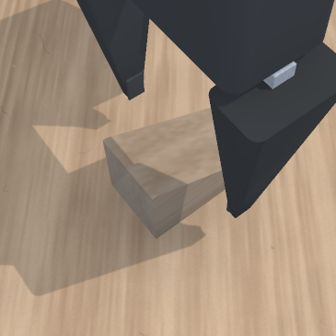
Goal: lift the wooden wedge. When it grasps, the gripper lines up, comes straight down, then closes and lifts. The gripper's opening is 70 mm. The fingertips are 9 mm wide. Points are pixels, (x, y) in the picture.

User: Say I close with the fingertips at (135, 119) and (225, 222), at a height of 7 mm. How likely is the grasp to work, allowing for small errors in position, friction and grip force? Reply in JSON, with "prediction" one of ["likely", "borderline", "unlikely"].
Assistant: {"prediction": "likely"}
